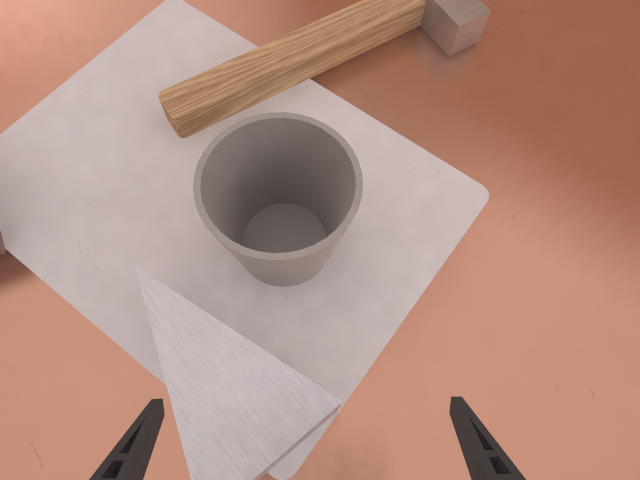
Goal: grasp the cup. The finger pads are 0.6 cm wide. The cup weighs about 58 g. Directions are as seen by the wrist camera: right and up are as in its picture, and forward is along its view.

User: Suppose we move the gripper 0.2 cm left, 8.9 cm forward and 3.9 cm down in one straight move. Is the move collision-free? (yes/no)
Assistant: no
